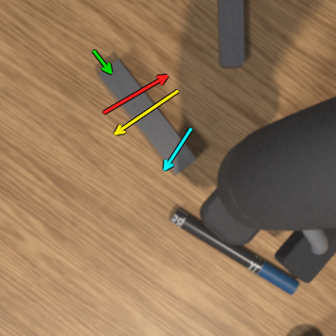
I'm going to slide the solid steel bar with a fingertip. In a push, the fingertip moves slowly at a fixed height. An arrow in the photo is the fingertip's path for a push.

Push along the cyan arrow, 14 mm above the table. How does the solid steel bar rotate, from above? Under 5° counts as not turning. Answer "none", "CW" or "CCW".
CW
